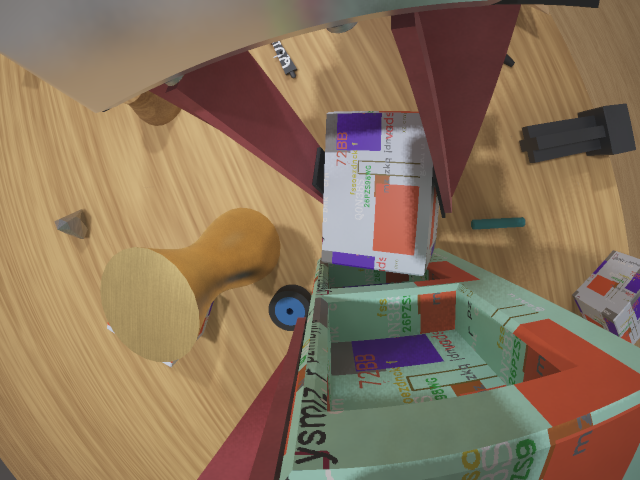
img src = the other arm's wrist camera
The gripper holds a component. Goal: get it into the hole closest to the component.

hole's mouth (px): (376, 266)
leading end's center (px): (386, 254)
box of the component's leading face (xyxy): [323, 239, 433, 276]
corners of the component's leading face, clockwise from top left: (323, 262), (363, 239), (433, 247), (421, 276)
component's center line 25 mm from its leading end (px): (390, 198)
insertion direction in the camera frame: [0.08, 0.99, 0.12]
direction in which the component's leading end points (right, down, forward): [-0.03, 0.98, 0.20]
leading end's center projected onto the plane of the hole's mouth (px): (387, 265)

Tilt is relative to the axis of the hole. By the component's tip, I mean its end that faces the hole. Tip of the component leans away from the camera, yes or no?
Yes

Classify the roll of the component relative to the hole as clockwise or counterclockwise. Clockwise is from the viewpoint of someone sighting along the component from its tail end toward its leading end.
clockwise

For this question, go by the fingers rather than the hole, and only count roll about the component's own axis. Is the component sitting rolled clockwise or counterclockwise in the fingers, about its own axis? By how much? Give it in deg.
1 degree counterclockwise

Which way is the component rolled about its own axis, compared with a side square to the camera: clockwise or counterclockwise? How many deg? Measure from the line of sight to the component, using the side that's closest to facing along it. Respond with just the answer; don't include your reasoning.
11 degrees clockwise

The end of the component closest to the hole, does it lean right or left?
It leans left.

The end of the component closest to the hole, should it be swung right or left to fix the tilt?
It should be swung right.
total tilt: 8 degrees
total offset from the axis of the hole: 5.1 mm
